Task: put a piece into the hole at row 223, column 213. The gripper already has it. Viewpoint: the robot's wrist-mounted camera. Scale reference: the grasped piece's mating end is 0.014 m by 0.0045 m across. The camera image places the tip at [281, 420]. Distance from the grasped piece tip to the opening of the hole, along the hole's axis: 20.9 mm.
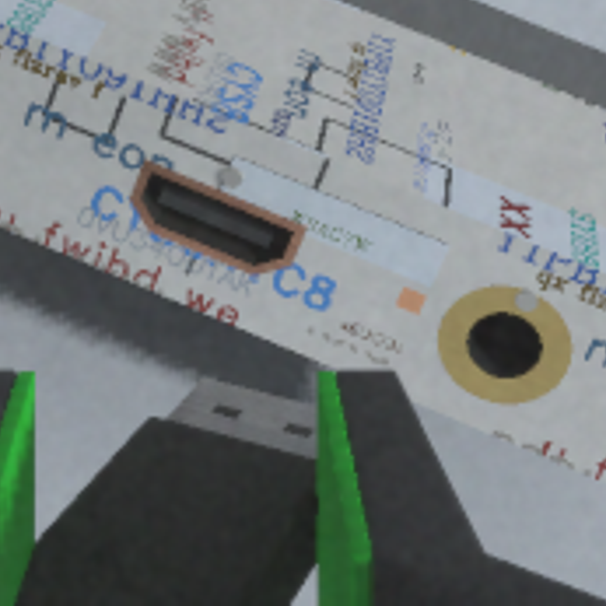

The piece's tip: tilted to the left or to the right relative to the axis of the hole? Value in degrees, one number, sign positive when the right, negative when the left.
15
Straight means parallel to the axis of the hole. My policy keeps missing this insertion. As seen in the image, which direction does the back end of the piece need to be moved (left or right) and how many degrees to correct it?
Right, 15 degrees
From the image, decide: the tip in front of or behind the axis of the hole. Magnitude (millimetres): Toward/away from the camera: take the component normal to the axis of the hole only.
Behind, 3 mm
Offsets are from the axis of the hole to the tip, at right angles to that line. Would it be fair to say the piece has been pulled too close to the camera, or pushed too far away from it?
pushed
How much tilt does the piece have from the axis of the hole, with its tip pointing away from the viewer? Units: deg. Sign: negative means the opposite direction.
1
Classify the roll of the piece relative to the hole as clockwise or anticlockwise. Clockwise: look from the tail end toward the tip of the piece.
Anticlockwise
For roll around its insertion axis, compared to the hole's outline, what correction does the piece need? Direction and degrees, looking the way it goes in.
Clockwise 20°
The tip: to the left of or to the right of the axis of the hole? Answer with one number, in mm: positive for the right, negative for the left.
10
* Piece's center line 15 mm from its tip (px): [206, 518]
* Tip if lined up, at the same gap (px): [169, 348]
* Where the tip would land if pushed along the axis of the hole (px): [310, 286]
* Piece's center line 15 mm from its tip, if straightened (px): [253, 543]
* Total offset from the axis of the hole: 11 mm
